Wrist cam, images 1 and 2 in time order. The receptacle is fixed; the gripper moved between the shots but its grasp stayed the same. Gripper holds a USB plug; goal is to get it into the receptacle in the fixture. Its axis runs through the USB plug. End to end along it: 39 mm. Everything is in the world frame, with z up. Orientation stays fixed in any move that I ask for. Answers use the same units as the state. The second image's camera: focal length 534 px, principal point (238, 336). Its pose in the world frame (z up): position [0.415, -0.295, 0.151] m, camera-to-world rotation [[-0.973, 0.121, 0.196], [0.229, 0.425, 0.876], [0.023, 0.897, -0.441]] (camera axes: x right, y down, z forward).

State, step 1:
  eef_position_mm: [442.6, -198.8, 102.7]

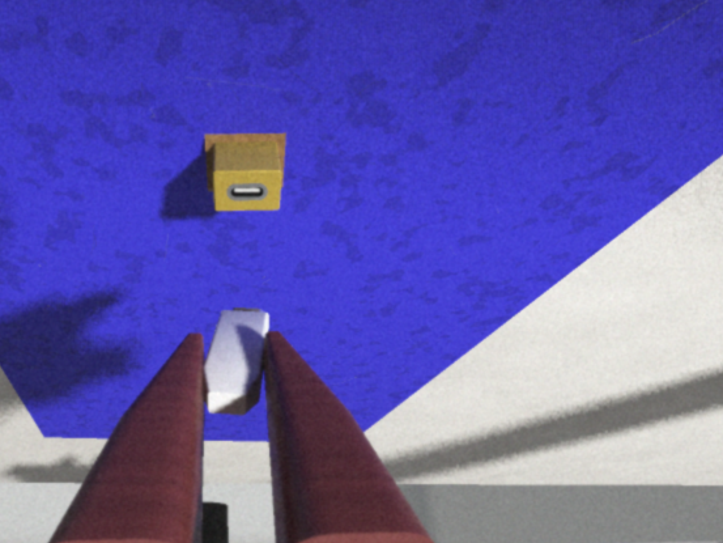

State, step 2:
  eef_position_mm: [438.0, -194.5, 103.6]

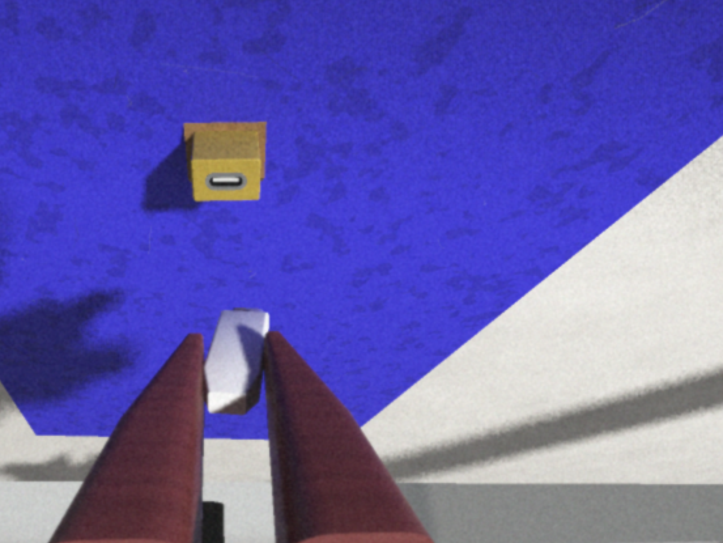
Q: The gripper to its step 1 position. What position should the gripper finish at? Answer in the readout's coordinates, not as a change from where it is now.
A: [442.6, -198.8, 102.7]
